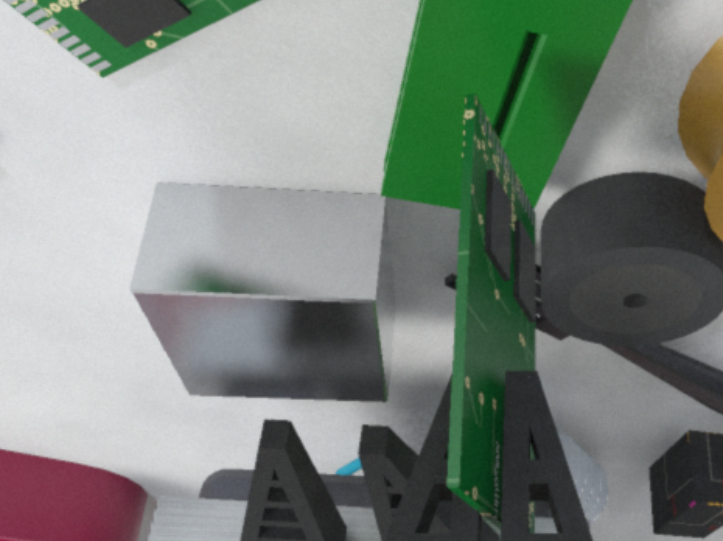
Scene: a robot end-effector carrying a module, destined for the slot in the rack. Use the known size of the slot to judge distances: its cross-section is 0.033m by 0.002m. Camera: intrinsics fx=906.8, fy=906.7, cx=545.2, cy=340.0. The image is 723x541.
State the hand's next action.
Swing the module's tail end 3° towards the camera, pivoting on its leading end. Twist it 32° clockwise, as seen from its tail end. Move the module 0.6 mm right and 2.2 mm towards the camera. Then push it straight in.

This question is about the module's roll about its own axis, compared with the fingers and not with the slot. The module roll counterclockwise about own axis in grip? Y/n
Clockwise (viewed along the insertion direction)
Yes
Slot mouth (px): [508, 109]
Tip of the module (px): [503, 158]
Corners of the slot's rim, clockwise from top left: [529, 34], [541, 37], [490, 171], [480, 169]
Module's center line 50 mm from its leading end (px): [497, 443]
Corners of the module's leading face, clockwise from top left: [465, 94], [475, 92], [535, 212], [527, 213]
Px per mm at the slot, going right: 5.9
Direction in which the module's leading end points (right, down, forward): [0.00, -0.89, 0.45]
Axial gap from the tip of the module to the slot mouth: 8.9 mm
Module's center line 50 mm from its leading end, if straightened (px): [498, 437]
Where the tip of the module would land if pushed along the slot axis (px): [504, 118]
